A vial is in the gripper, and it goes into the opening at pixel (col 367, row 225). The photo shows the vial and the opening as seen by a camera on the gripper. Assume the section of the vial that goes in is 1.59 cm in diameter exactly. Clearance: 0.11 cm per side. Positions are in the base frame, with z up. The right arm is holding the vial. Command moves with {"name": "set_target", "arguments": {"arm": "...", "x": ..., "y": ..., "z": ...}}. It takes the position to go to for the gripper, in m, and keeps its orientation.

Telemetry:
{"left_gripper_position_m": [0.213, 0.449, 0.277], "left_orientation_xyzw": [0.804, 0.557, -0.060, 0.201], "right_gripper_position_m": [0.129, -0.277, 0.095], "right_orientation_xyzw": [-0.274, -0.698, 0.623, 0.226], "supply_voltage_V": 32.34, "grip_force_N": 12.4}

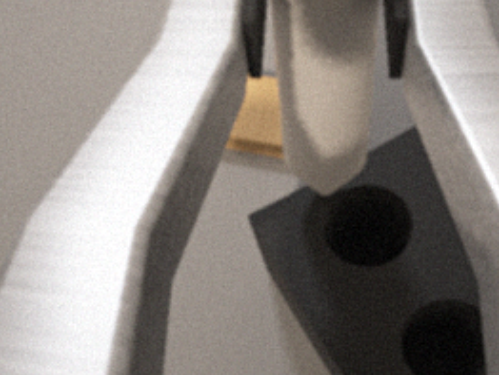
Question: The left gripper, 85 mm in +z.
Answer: {"name": "set_target", "arguments": {"arm": "left", "x": 0.213, "y": 0.449, "z": 0.362}}
